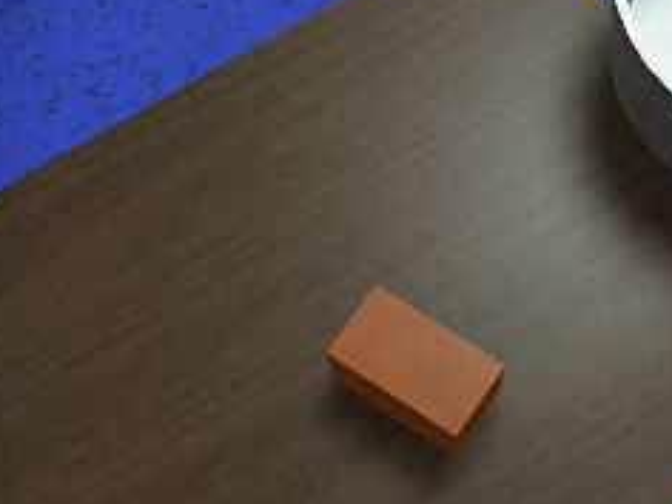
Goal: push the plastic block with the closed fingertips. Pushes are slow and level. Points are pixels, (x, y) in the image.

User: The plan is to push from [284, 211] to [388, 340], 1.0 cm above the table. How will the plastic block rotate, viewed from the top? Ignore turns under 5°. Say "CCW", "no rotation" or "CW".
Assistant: no rotation

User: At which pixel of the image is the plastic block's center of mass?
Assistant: [415, 371]

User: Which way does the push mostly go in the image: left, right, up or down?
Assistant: down
